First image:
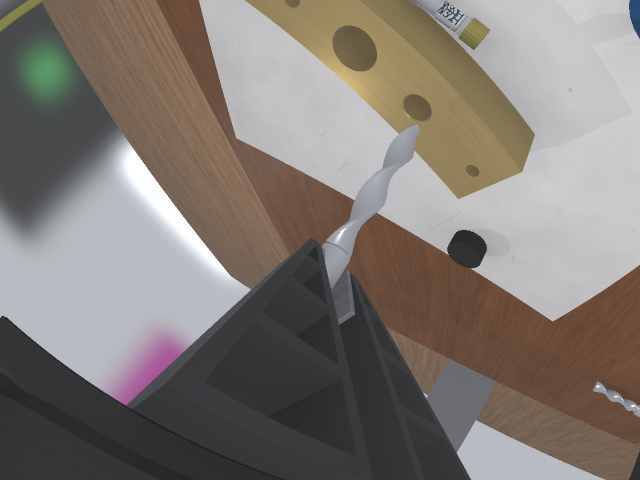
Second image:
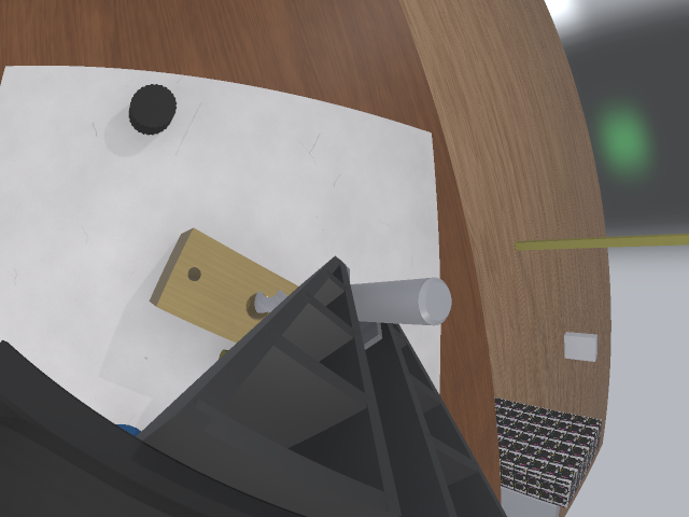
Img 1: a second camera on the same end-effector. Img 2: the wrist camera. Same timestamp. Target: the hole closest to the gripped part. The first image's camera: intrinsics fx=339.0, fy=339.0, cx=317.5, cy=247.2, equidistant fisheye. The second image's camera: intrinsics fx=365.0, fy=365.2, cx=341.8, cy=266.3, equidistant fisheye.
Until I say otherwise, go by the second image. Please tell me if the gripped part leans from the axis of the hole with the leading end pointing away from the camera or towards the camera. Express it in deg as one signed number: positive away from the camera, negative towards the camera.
5

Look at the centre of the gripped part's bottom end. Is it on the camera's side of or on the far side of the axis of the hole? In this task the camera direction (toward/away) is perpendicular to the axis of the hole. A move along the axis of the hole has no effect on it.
camera's side

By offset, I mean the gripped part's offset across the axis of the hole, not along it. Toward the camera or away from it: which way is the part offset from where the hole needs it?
Toward

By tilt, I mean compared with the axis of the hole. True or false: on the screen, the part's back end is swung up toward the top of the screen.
True

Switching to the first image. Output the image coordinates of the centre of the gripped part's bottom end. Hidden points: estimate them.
x=413, y=132

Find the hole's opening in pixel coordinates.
x=416, y=108

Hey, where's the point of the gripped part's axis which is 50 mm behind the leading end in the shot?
x=363, y=211

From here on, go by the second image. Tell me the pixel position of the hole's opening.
x=258, y=306

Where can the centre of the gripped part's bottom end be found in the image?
x=259, y=302

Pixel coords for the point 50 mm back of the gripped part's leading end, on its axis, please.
x=299, y=302

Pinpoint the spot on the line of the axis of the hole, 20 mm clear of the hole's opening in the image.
x=273, y=310

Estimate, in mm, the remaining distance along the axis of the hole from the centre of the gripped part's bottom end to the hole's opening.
12.6 mm

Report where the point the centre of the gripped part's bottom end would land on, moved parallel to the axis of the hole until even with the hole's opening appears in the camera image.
x=250, y=300

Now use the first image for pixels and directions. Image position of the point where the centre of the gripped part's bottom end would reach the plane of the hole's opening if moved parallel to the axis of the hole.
x=424, y=118

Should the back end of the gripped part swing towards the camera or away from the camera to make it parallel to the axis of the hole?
towards
